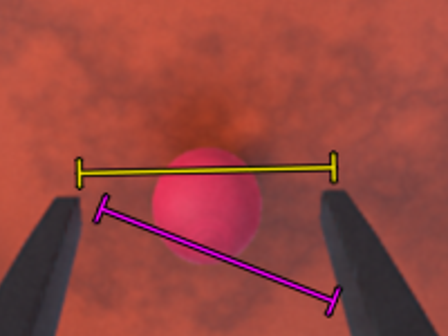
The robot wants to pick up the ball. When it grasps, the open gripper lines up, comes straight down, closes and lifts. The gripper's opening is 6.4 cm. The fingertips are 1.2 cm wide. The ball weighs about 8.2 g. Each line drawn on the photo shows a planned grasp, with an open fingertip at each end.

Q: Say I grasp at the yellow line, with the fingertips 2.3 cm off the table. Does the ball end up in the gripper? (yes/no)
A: no
